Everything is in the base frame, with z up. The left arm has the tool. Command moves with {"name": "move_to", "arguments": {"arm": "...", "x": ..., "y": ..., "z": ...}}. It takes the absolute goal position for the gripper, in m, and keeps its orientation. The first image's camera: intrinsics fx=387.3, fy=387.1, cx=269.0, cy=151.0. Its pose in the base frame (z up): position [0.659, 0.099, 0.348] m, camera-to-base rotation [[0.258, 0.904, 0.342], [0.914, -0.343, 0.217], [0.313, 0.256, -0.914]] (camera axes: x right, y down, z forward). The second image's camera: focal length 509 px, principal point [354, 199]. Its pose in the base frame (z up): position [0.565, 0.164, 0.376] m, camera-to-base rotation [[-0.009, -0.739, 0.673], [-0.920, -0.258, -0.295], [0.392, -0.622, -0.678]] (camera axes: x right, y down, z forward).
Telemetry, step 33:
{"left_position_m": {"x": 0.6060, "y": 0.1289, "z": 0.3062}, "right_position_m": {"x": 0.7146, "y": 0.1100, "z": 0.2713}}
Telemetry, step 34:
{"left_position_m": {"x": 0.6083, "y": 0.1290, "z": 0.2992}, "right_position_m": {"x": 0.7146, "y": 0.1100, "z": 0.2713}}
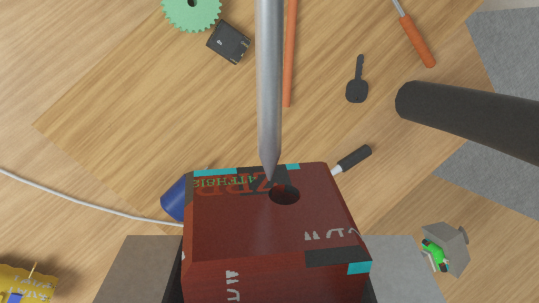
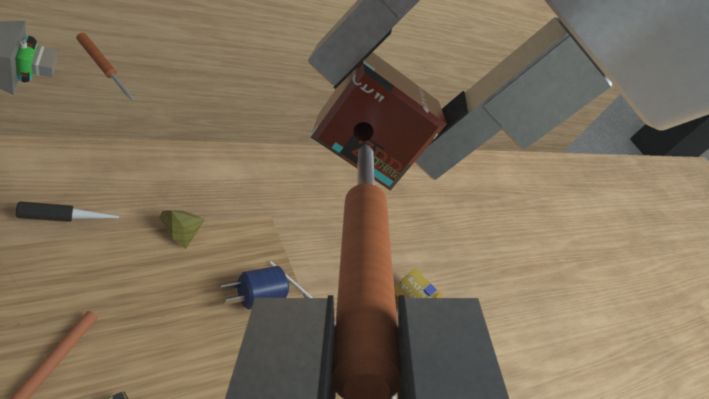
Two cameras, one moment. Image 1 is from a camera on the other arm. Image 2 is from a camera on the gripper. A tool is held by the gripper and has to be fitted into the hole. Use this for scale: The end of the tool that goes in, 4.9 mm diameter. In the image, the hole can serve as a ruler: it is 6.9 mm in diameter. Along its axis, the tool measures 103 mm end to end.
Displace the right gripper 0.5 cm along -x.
{"name": "move_to", "arguments": {"arm": "right", "x": 0.7096, "y": 0.1100, "z": 0.2713}}
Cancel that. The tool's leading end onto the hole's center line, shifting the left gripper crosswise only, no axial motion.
{"name": "move_to", "arguments": {"arm": "left", "x": 0.6097, "y": 0.1311, "z": 0.3022}}
